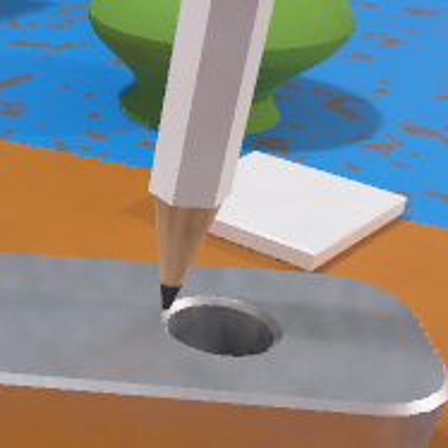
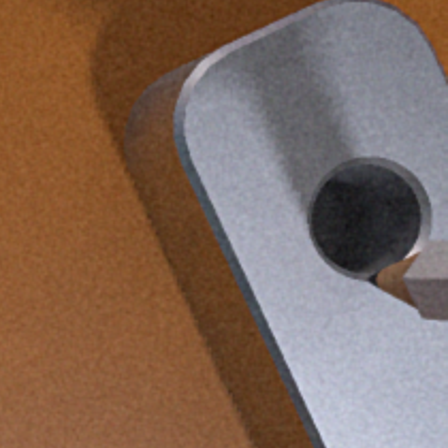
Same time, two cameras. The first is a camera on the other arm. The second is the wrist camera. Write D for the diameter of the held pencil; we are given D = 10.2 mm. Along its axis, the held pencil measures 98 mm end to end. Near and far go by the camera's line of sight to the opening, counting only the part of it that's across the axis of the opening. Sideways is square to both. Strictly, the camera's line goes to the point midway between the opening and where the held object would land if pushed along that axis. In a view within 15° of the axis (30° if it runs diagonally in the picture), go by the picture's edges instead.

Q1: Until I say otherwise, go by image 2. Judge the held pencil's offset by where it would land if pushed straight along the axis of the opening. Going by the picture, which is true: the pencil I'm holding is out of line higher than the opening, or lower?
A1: lower
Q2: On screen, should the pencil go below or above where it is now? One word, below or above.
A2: above
